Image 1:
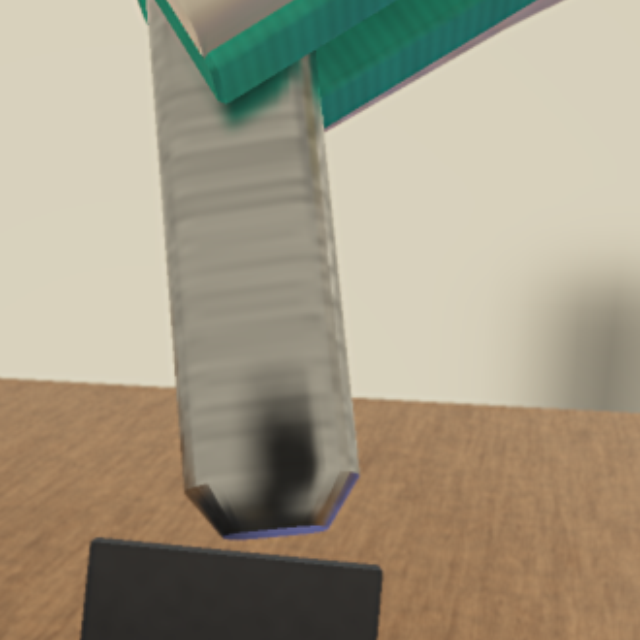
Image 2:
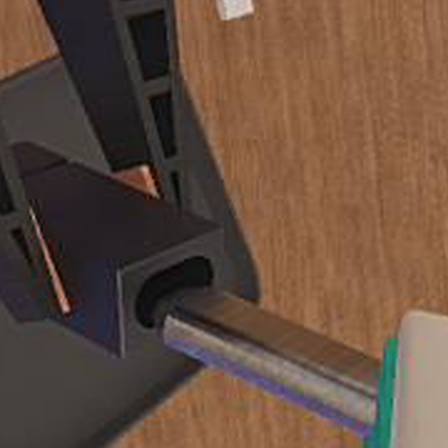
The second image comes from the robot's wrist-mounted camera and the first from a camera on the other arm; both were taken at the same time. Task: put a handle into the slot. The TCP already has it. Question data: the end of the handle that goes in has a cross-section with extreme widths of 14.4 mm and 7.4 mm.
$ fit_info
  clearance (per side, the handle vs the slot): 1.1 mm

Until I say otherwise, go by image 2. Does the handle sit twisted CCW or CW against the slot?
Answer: It sits twisted 8° CW.
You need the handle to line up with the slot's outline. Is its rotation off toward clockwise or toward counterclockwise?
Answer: It's off toward clockwise.
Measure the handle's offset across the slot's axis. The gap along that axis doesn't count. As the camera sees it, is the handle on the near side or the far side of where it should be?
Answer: the near side
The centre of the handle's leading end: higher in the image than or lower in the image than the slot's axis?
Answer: Lower
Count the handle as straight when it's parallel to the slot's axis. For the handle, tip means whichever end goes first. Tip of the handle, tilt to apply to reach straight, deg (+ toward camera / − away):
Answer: -12°
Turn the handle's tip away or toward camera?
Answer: away
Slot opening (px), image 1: [235, 553]
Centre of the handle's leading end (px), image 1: [275, 533]
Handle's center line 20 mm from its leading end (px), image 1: [254, 299]
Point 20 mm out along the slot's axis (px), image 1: [258, 310]
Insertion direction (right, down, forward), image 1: [-0.10, 0.99, -0.07]
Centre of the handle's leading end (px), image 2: [169, 305]
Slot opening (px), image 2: [175, 291]
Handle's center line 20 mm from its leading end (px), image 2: [280, 355]
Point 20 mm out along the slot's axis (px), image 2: [270, 337]
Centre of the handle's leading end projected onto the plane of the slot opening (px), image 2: [160, 301]
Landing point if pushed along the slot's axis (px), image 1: [273, 557]
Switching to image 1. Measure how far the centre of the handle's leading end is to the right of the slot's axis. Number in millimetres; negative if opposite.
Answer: 3
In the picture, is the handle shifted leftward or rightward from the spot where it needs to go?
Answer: It's shifted rightward.
